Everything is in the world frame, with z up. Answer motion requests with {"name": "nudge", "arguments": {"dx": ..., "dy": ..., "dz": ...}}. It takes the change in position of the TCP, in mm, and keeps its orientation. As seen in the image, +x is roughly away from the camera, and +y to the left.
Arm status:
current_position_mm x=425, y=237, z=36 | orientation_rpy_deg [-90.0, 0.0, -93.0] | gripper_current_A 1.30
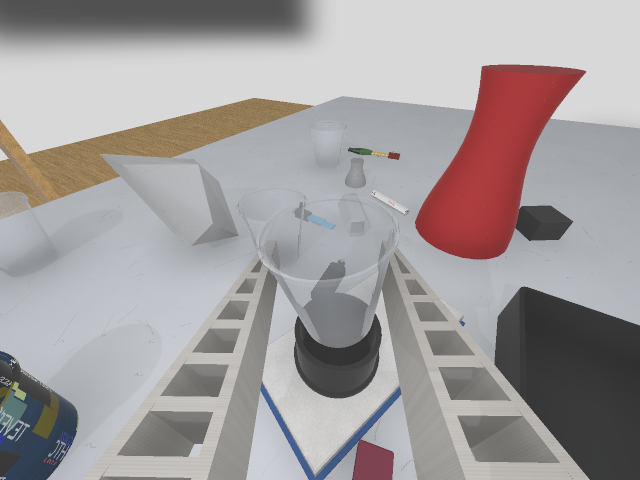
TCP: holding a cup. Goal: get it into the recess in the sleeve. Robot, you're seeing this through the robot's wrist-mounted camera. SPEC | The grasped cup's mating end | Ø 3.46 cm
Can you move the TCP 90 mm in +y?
{"name": "nudge", "arguments": {"dx": 0, "dy": 90, "dz": 0}}

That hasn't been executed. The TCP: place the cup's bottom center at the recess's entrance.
{"name": "nudge", "arguments": {"dx": -4, "dy": 0, "dz": -4}}
